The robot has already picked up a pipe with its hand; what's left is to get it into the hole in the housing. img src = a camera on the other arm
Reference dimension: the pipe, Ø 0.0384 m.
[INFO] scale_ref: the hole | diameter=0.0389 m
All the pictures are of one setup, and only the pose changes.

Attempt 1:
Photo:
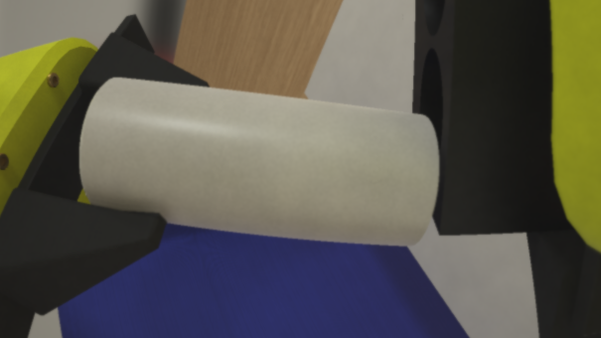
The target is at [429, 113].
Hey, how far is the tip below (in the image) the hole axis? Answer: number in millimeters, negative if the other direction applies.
+20
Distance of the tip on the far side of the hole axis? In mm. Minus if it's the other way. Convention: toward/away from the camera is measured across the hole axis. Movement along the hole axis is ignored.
-2
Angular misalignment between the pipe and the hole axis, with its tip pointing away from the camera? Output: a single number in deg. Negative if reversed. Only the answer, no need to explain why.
+11
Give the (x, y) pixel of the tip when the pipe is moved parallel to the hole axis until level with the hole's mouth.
[429, 180]

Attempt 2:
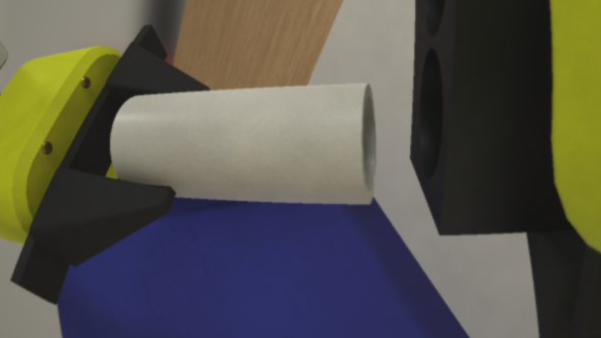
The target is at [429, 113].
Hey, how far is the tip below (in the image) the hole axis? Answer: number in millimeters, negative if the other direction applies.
+10
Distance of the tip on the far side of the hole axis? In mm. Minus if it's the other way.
+10
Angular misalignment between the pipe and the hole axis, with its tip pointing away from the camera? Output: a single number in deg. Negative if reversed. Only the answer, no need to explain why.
-8
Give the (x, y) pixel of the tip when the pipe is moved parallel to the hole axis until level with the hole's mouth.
[423, 144]

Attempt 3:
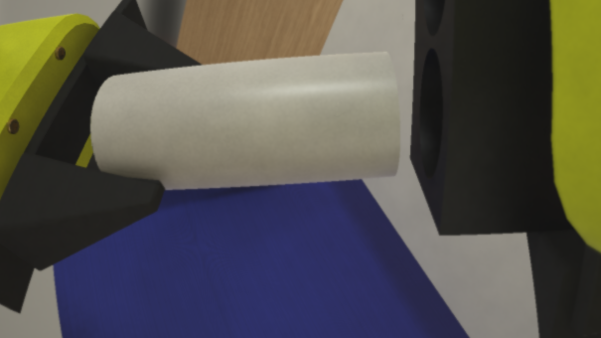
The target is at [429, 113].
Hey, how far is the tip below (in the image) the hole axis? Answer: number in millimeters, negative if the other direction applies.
0
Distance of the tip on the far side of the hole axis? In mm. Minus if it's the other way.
+6
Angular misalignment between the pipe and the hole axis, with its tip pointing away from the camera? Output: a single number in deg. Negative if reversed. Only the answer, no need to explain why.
+4
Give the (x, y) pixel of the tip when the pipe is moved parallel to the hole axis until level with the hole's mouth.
[426, 114]

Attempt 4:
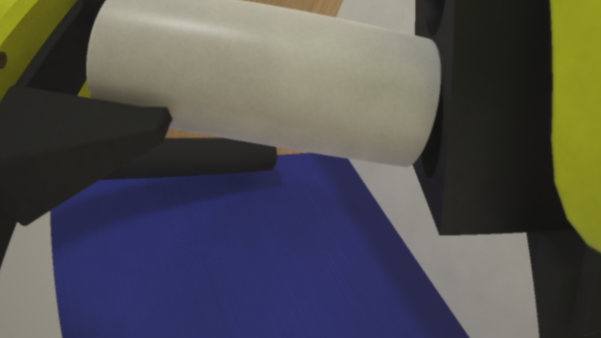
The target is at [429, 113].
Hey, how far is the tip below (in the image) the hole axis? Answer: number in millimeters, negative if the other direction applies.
-3
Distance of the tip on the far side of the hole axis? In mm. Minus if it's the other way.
-1
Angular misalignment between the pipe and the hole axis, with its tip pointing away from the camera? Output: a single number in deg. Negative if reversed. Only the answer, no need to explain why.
+11
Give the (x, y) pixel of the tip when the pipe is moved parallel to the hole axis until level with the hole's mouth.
[430, 102]
